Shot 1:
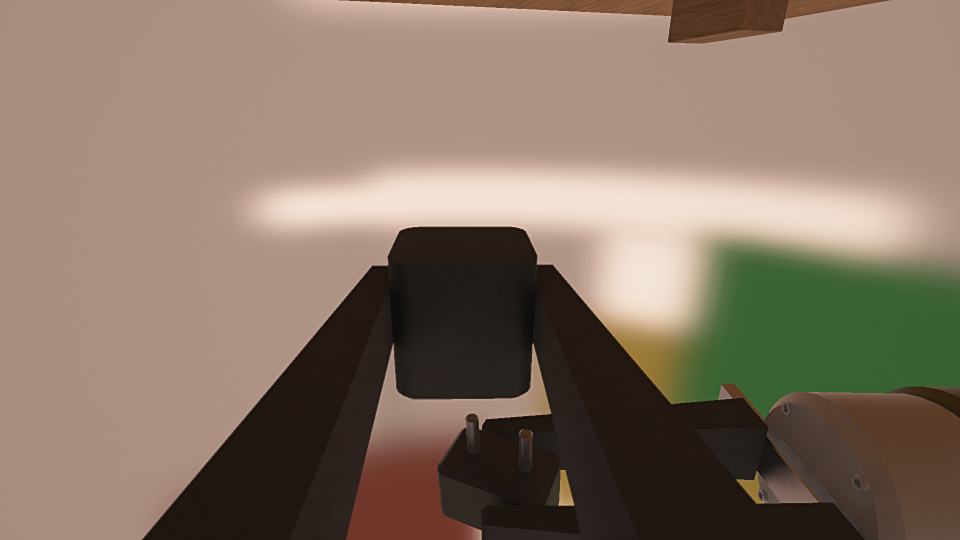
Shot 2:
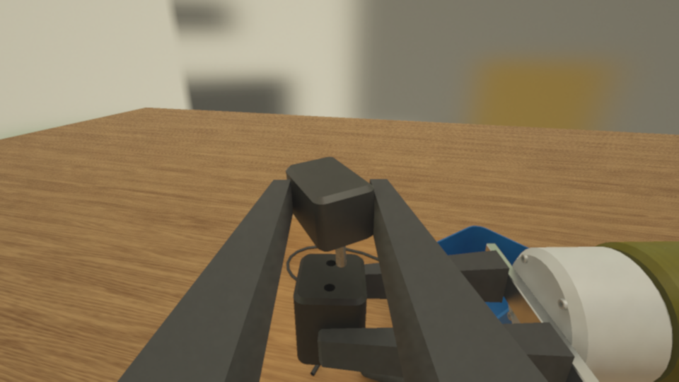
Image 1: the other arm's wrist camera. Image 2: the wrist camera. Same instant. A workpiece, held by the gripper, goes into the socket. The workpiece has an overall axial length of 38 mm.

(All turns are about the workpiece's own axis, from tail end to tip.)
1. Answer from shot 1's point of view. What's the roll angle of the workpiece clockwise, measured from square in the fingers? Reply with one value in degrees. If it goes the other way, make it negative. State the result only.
24
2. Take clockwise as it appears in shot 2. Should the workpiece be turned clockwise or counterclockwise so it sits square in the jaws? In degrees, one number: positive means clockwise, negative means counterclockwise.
24
